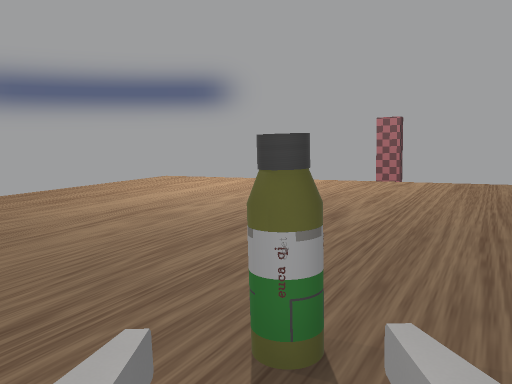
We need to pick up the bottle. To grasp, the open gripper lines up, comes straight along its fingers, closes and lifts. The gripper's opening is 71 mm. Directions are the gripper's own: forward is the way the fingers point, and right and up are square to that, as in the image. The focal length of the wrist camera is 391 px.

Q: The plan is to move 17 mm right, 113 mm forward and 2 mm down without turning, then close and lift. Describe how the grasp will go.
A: It's held firmly, and lifts cleanly.

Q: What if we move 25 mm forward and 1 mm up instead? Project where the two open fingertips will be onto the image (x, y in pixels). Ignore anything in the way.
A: [171, 313] and [363, 309]

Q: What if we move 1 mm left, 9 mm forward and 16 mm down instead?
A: [158, 381] and [372, 378]
